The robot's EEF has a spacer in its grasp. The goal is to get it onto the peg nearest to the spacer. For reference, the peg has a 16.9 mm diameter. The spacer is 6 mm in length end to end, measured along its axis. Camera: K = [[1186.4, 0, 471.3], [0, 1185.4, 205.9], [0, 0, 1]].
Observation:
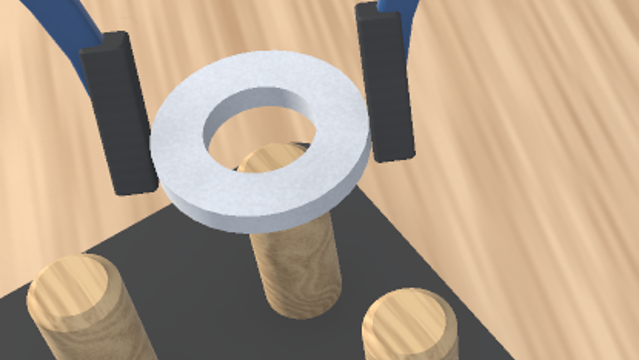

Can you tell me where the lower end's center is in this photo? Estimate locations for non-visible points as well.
(264, 147)
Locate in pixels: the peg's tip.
(277, 169)
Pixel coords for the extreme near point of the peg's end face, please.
(283, 194)
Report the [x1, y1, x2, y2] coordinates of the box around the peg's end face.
[244, 143, 310, 196]
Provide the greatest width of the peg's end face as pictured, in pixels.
67
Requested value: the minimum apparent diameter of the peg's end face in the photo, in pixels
51
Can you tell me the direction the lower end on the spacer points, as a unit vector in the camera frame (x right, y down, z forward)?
[0.01, 0.60, 0.80]
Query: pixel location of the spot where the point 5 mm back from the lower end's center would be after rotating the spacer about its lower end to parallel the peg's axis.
(260, 131)
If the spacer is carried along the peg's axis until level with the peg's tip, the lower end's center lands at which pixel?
(266, 156)
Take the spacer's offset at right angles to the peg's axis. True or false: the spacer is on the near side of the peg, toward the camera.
False
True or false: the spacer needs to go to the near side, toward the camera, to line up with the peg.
True
